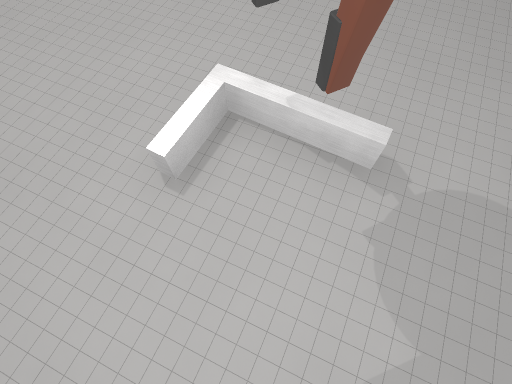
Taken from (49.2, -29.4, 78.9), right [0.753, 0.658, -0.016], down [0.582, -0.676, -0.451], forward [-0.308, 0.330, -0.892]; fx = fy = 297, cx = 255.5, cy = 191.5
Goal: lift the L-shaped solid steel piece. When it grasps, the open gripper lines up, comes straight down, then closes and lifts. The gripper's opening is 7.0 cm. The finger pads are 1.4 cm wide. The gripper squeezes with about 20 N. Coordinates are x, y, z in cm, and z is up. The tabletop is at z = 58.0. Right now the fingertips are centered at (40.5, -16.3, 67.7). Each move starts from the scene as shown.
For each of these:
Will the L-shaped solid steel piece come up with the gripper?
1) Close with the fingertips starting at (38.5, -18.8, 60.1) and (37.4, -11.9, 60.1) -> Yes
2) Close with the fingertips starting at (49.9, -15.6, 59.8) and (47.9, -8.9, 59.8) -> No
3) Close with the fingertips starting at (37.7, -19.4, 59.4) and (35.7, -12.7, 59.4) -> Yes
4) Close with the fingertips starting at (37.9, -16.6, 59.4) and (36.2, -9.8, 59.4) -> Yes
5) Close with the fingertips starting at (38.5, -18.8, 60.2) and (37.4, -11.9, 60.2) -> Yes
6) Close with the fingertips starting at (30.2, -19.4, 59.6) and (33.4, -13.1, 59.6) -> No
